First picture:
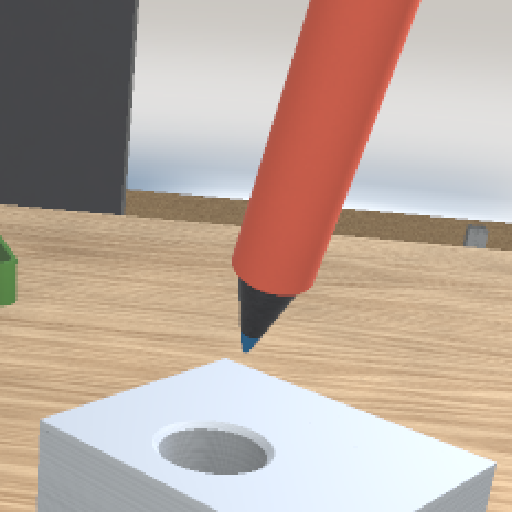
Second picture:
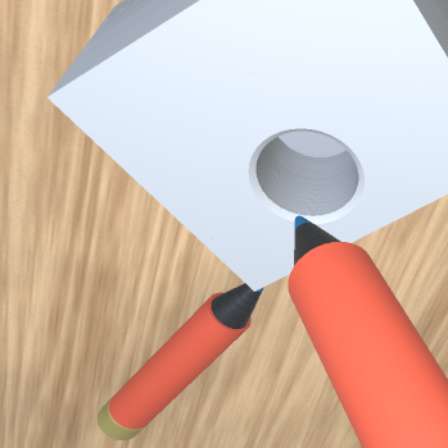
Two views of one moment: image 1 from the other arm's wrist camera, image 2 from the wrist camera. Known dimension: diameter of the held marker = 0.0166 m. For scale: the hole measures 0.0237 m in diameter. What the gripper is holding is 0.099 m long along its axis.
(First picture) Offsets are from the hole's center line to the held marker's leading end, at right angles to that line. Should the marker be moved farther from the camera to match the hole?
No
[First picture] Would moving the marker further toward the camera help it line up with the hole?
Yes
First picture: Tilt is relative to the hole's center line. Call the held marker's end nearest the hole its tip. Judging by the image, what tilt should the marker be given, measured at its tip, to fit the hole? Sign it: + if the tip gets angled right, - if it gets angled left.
9°
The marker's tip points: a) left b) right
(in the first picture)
a
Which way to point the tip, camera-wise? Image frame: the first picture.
Toward the camera.
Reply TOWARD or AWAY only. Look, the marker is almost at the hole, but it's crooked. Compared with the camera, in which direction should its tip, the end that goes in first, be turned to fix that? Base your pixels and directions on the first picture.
TOWARD
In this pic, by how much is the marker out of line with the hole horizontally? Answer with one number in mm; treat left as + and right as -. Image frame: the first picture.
-4 mm
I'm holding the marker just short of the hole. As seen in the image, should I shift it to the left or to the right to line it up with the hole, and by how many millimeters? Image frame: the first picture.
To the left, 4 mm
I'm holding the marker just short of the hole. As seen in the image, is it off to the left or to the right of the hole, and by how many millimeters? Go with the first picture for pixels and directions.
To the right, 4 mm
